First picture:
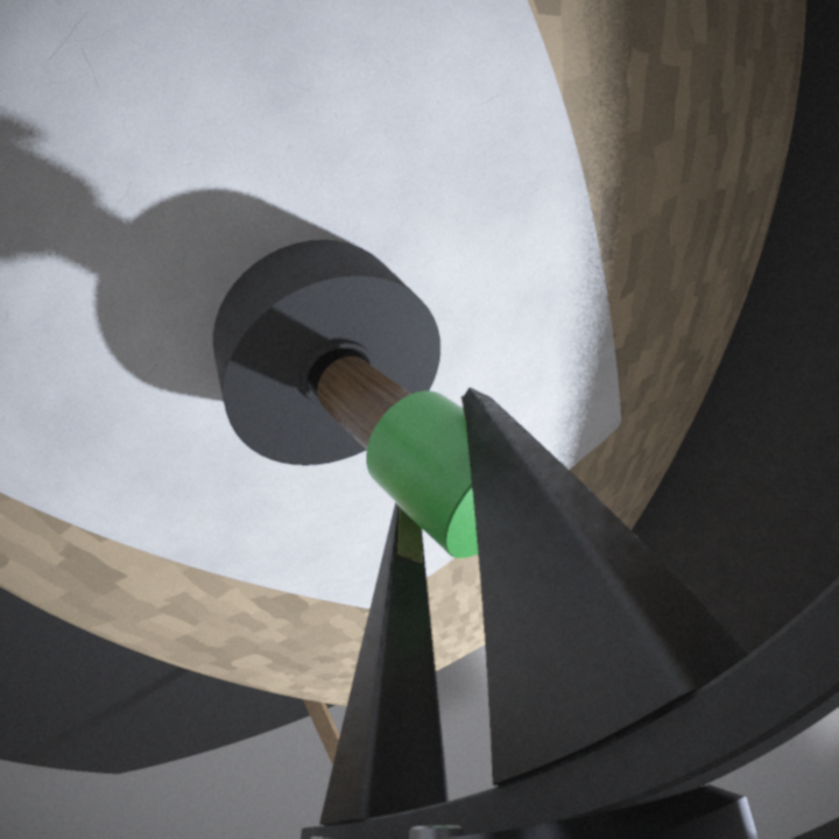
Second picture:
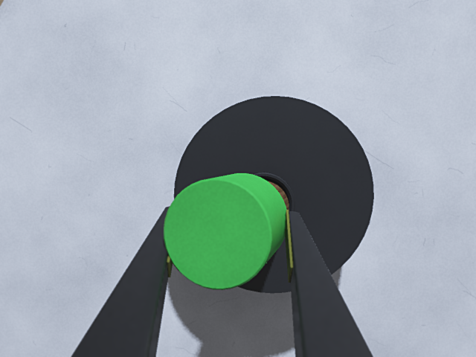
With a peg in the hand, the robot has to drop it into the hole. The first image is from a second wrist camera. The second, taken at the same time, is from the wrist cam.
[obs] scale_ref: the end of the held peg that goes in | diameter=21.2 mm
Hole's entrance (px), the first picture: [338, 376]
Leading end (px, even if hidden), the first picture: [344, 384]
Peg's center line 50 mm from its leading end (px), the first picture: [436, 460]
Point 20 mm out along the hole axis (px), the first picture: [359, 412]
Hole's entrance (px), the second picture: [263, 204]
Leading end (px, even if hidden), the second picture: [263, 206]
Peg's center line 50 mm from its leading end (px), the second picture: [234, 223]
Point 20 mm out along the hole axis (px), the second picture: [265, 214]
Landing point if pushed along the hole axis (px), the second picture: [262, 204]
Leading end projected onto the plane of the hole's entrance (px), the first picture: [339, 376]
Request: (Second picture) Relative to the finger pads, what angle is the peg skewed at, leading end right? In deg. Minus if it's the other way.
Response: 13
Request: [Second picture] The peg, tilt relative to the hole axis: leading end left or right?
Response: Right
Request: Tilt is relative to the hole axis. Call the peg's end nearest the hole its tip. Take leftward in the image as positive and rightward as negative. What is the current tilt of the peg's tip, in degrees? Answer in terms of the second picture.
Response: -13°
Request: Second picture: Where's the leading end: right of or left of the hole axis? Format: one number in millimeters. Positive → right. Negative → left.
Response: 0
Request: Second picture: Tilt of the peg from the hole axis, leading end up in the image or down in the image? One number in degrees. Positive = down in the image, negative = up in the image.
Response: 5
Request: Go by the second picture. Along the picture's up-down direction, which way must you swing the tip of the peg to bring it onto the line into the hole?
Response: Upward
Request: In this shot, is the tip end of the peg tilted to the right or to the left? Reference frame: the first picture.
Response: It's tilted to the left.
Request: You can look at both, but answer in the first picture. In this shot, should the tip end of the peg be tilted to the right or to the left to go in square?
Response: It should be tilted to the right.
